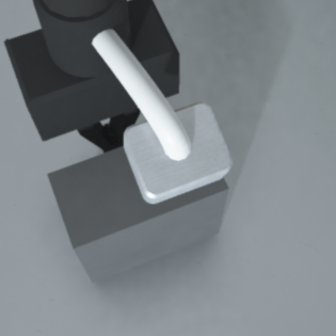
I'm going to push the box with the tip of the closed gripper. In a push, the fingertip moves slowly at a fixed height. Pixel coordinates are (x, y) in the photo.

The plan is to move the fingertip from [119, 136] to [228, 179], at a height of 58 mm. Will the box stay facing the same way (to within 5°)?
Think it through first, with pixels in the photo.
In the photo, it goes mostly right.
The center of mass is at [141, 206]. Projected to the push's height, it's at [140, 201].
The push's line passes above the center of mass.
Pushing right, above the center of mass, turns it clockwise.
Answer: No
